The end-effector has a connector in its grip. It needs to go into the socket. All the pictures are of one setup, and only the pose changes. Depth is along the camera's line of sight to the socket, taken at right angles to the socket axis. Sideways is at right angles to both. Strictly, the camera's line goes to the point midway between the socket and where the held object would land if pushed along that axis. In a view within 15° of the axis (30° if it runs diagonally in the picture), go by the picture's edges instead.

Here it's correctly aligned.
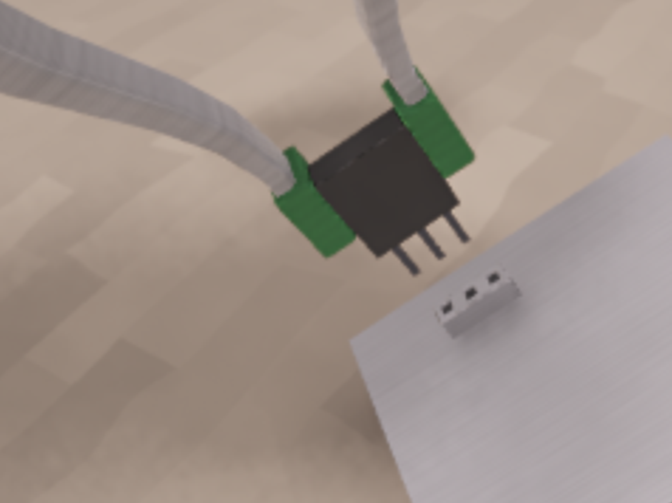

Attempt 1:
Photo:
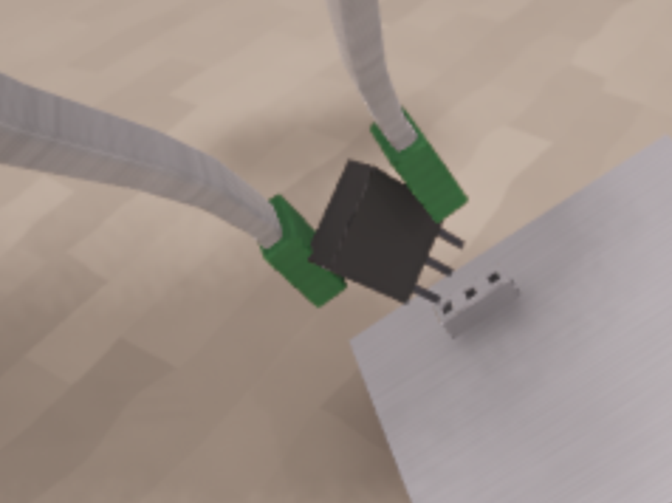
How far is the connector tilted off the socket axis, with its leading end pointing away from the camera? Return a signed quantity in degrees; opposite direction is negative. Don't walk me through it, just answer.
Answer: 8.8
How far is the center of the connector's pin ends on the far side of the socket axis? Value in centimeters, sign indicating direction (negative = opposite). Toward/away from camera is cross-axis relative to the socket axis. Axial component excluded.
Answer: -0.34
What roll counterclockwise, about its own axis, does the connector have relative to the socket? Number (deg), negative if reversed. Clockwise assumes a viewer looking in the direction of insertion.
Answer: 30.7
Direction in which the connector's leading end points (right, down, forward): [0.55, 0.23, 0.80]

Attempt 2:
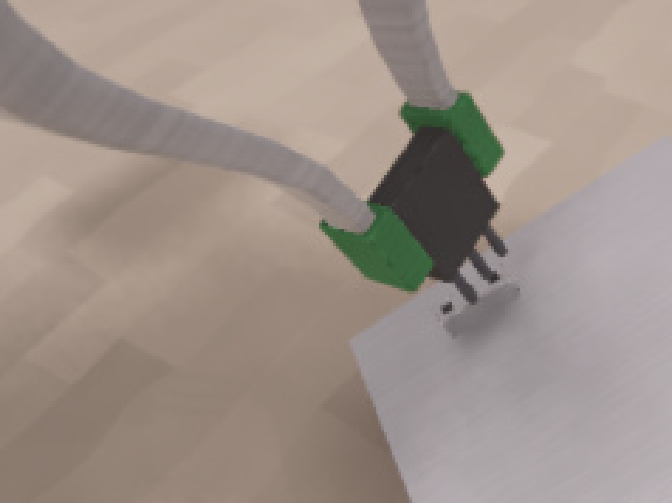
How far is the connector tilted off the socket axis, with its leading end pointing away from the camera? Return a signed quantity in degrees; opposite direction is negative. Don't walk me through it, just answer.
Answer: -2.9
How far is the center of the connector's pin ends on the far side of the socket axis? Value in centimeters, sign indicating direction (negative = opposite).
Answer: -0.52
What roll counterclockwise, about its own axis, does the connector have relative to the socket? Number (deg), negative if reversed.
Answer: 33.8
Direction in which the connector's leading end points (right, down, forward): [0.46, 0.52, 0.72]

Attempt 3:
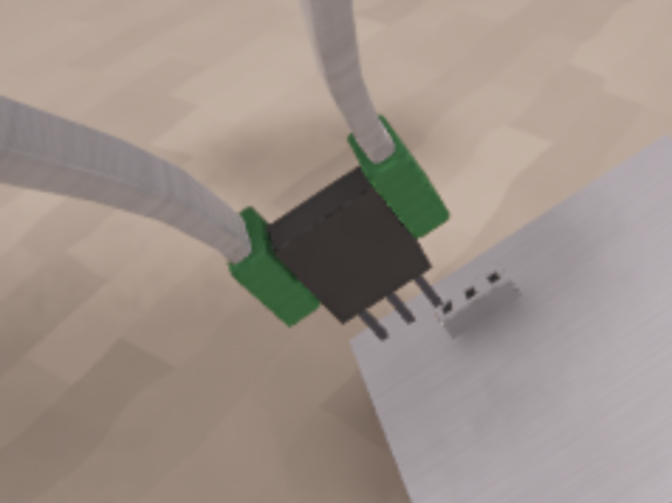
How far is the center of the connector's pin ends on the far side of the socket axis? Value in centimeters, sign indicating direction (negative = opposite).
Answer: -1.04
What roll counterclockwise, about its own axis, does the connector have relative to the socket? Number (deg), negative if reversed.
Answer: 0.5
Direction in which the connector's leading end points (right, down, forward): [0.41, 0.51, 0.76]

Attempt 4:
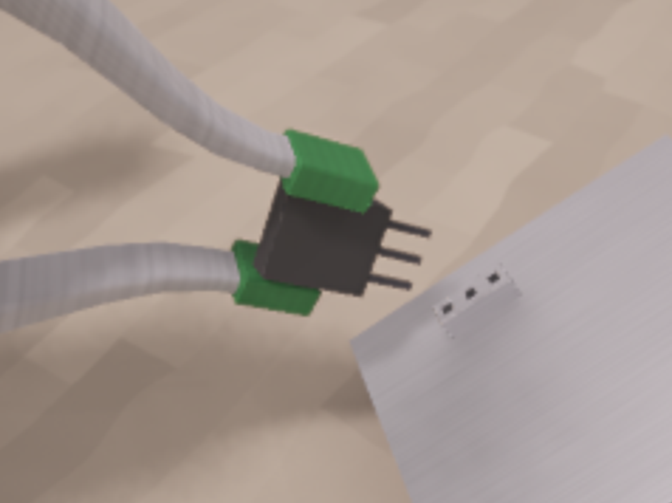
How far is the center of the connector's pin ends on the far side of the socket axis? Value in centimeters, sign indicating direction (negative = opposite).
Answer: 0.60
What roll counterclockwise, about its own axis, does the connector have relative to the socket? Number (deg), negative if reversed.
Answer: 19.1
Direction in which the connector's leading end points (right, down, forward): [0.82, 0.14, 0.56]

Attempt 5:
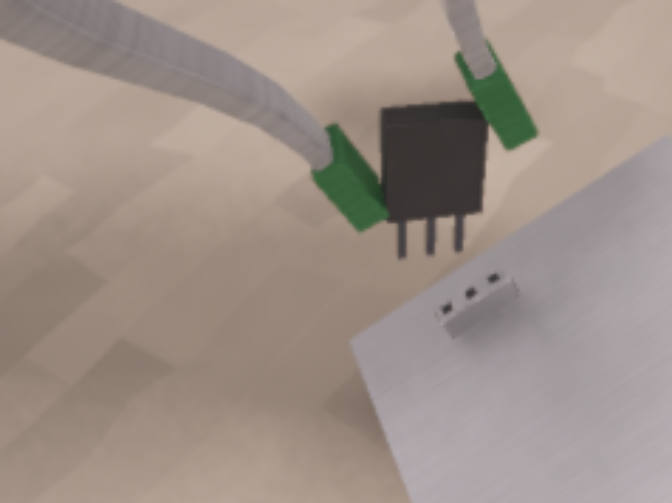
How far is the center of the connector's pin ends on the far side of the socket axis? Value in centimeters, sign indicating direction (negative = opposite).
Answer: 0.47
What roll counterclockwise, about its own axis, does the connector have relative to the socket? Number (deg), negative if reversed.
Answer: -7.4
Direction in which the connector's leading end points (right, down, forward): [-0.03, 0.69, 0.73]

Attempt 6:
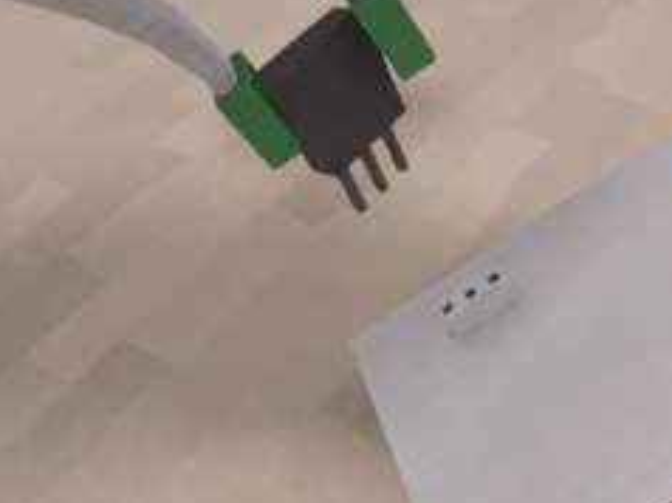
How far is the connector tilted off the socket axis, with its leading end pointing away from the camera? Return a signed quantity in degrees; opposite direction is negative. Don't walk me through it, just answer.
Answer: -2.1
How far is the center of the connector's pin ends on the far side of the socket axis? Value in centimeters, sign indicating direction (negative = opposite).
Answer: 0.17
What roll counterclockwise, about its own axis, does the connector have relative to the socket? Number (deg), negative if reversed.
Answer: 31.0
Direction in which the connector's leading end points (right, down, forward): [0.31, 0.61, 0.73]

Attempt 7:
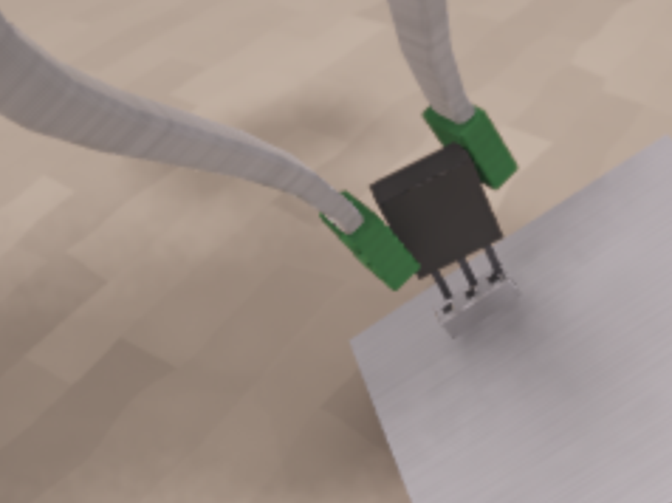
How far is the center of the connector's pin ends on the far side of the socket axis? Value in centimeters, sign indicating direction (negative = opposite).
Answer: 0.02
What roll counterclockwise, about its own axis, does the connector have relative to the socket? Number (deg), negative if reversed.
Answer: -1.3
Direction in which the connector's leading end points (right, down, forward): [0.32, 0.56, 0.77]
